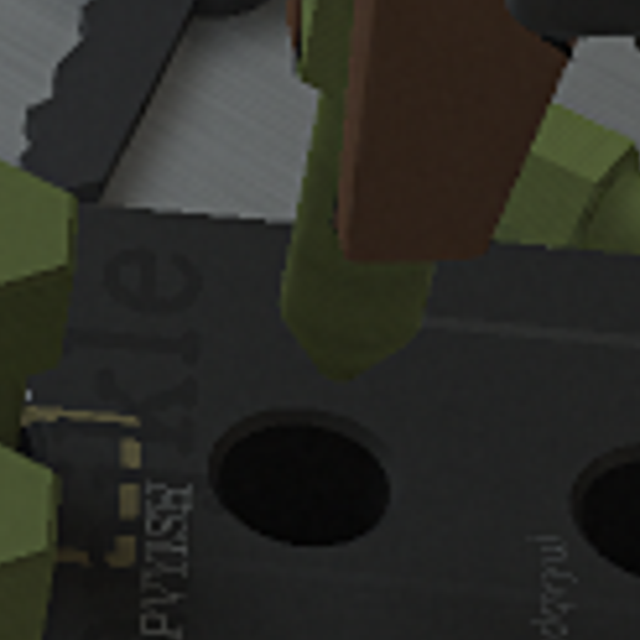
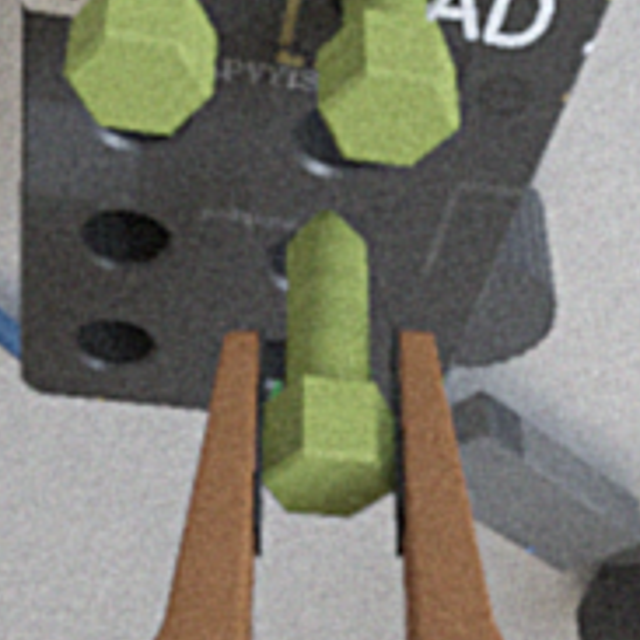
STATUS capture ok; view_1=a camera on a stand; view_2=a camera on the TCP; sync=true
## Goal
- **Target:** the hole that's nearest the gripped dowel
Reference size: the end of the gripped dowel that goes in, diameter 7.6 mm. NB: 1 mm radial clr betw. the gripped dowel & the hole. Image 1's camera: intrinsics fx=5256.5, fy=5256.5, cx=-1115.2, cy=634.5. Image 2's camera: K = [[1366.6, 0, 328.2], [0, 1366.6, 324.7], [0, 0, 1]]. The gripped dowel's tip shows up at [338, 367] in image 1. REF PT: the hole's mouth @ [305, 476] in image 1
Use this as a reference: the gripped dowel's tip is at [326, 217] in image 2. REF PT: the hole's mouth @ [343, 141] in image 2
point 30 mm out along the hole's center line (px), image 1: [389, 86]
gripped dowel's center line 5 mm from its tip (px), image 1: [352, 302]
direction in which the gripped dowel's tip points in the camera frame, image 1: [0.06, 0.66, 0.74]
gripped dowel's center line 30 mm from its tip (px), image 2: [328, 479]
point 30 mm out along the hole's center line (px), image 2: [345, 378]
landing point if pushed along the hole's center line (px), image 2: [326, 140]
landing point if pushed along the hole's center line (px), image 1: [309, 499]

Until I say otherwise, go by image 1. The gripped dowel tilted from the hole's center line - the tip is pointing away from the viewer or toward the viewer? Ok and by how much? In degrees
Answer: 0 degrees

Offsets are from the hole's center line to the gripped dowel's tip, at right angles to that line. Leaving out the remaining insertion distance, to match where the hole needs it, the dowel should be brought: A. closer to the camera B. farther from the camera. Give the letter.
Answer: B

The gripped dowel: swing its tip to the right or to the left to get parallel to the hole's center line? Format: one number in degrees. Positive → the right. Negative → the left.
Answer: 0

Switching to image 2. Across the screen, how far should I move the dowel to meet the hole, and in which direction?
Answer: 1.7 mm to the right
